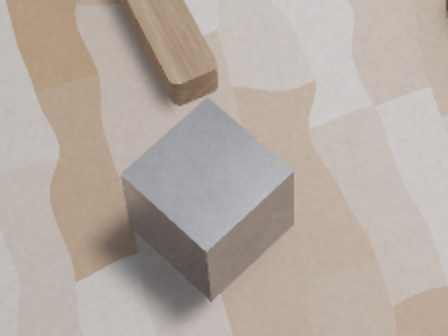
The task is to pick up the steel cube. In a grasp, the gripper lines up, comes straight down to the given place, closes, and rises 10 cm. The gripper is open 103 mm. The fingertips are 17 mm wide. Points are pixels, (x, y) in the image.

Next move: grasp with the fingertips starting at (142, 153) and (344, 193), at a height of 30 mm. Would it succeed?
No.
